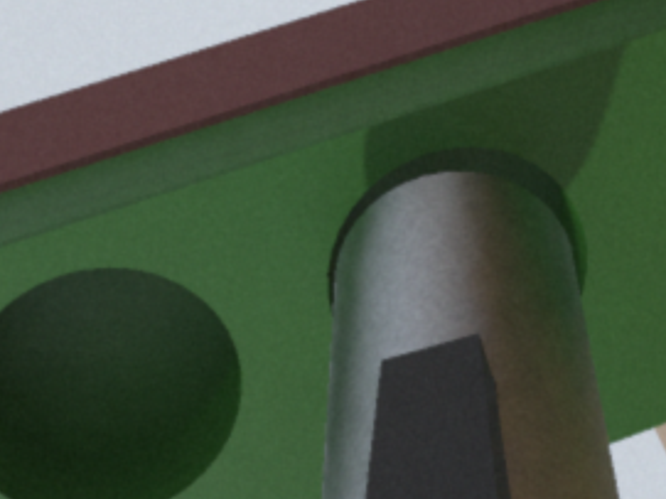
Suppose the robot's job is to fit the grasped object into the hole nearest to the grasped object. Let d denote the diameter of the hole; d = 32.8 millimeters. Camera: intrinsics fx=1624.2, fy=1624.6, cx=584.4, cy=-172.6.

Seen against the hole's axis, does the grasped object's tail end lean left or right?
left
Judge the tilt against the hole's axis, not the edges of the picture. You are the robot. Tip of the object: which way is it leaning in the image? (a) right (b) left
a
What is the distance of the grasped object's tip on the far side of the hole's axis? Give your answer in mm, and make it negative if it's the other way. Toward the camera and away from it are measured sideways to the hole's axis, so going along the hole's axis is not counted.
-4.1
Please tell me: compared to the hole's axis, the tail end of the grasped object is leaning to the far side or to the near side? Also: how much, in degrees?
4° to the far side
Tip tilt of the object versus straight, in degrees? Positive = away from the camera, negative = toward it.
-4°
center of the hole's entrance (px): (459, 272)
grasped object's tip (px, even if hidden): (455, 270)
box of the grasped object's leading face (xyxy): [350, 178, 557, 360]
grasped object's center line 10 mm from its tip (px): (458, 318)
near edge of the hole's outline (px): (417, 157)
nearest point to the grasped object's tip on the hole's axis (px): (469, 298)
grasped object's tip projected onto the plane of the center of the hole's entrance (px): (445, 245)
